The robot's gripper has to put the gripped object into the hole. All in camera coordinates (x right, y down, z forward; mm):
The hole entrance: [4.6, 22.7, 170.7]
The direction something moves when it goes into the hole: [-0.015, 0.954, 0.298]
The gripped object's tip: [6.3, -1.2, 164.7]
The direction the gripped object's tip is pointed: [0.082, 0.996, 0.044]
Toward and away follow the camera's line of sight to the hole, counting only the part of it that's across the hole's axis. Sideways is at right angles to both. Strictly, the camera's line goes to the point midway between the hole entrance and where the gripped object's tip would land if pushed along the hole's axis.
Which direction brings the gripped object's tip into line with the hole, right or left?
left
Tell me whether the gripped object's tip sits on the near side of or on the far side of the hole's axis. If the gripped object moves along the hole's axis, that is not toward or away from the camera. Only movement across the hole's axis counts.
far side
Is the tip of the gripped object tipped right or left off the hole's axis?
right
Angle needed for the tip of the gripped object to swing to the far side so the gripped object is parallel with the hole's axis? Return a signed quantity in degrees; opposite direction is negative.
15
